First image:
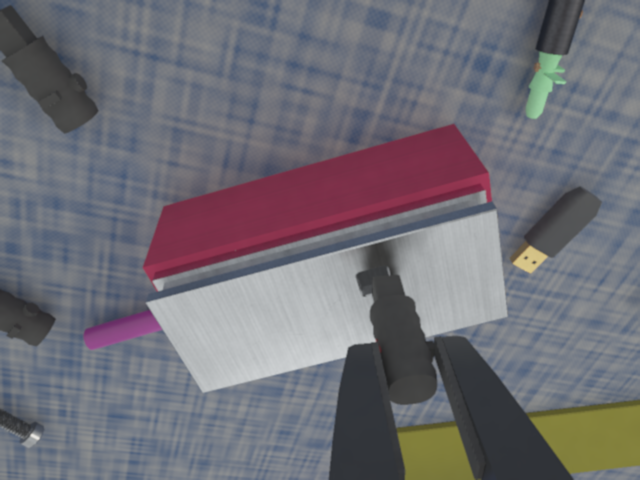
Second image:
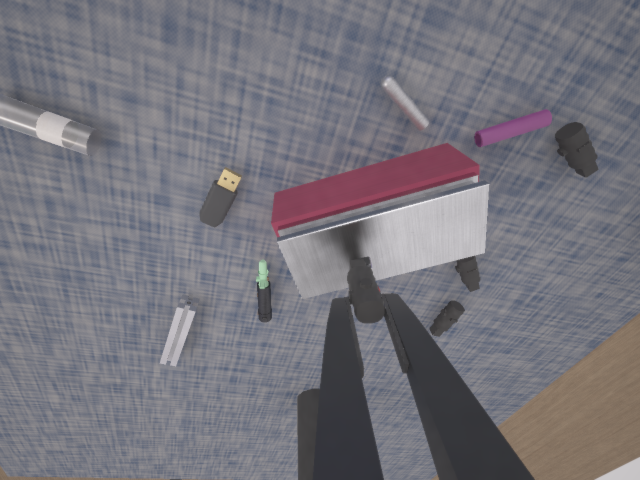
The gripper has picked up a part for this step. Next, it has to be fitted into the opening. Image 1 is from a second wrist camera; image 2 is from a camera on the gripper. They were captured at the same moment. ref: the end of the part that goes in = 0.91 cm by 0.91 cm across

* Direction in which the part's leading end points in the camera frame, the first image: [-0.10, -0.65, 0.76]

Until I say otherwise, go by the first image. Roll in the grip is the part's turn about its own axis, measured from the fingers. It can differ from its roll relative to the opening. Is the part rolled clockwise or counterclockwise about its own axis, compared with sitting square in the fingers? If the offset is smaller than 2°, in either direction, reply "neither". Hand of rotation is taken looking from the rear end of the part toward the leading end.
neither
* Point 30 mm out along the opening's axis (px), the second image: [373, 301]
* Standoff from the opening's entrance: 1 mm

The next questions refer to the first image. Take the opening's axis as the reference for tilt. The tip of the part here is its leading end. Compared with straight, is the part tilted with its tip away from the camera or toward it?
It's tilted with its tip toward the camera.
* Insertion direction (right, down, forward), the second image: [-0.08, -0.56, 0.82]

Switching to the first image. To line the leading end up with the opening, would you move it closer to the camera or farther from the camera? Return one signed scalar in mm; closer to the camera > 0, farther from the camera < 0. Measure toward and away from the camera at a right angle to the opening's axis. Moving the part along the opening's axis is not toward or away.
2

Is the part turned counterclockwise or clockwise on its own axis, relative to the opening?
Clockwise

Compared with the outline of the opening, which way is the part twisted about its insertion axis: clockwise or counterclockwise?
It's twisted clockwise.
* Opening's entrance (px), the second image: [362, 265]

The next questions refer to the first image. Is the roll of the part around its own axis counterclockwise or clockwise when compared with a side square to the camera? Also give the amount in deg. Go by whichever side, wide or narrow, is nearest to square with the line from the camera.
Clockwise, 12°
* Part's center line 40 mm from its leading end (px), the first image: [412, 388]
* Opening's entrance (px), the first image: [374, 281]
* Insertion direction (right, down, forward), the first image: [-0.08, -0.56, 0.82]
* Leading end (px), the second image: [356, 265]
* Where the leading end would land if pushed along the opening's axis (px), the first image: [385, 282]
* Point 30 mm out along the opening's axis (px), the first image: [390, 347]
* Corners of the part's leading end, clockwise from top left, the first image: [373, 276], [399, 274], [397, 292], [372, 295]
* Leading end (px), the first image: [385, 284]
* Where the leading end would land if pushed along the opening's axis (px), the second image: [356, 264]

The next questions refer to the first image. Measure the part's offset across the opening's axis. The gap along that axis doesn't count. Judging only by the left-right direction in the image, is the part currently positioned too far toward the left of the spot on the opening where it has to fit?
No

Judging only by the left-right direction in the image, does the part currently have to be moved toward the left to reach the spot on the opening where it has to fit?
Yes
